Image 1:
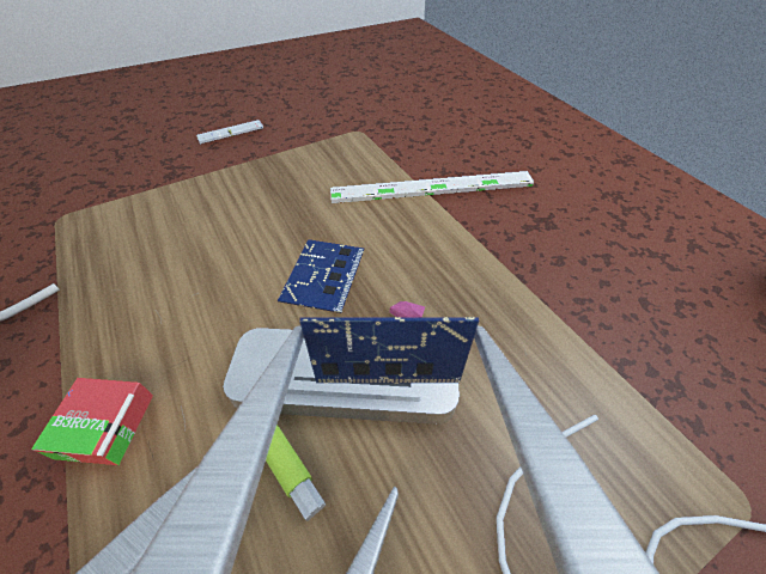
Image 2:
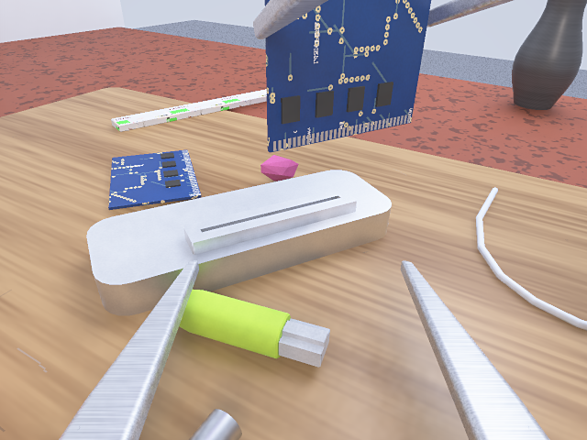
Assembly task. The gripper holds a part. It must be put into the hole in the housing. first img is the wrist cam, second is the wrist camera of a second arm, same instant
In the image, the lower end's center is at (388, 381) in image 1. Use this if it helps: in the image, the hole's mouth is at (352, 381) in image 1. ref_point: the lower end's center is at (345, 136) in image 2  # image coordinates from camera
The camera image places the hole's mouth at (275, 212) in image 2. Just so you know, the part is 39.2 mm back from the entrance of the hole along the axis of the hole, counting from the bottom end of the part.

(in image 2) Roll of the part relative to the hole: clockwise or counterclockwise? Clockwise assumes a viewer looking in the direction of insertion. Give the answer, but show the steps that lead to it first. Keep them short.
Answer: Across its lower end, its midline runs from (271, 151) to (407, 123)
Matched to the hole, that would run from (269, 149) to (411, 124)
So it's rolled about 4° counterclockwise
Final answer: counterclockwise
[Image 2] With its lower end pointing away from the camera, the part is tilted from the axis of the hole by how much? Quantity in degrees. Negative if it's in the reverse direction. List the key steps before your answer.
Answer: If it were straight, the part would be seen about 69° from end-on
It's seen about 70° from end-on
Its upper end leans 70 - 69 = 1° away from the camera, so its lower end points towards the camera
Final answer: -1
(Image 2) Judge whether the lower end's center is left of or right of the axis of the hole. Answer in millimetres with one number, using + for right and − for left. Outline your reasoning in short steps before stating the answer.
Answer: Lower end at (345, 136), hole at (275, 212)
Gap along the axis ≈ 39.2 mm
Pushed straight in, it lands at (337, 220)
Its miss has a component of 62.7 px right
Scale that way ≈ 2.25 px/mm
Offset = 62.7 / 2.25 = 27.9 mm
Final answer: 27.9
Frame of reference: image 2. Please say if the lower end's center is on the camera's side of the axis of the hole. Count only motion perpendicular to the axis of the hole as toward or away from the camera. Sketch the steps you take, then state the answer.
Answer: Image 2: lower end at (345, 136), hole at (275, 212)
Image 1: lower end at (388, 381), hole at (352, 381)
Let g be the gap along the axis, d the offset away from image 2's camera, and s the offset to the right in image 2
s ≈ 27.8 mm
In image 2 it looks 29.6 mm out along the axis: 0.85 g + 0.52 d - 0.05 s = 29.6
In image 1 it looks 16.7 mm across the axis (right is positive): 0.7 d + 0.72 s = 16.7
Solving: g = 39.4 mm, d = -4.7 mm
Final answer: yes
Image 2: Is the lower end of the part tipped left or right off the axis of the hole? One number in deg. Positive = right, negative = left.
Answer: 1
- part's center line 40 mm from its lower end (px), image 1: (389, 333)
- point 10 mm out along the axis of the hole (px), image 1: (351, 373)
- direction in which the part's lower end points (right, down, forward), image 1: [0.00, 0.66, 0.75]
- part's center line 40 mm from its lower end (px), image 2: (355, 22)
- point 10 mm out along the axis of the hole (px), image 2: (275, 193)
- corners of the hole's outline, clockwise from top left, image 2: (201, 229), (337, 195), (339, 198), (203, 231)
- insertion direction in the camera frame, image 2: [-0.02, 0.84, 0.54]
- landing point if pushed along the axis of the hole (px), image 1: (387, 414)
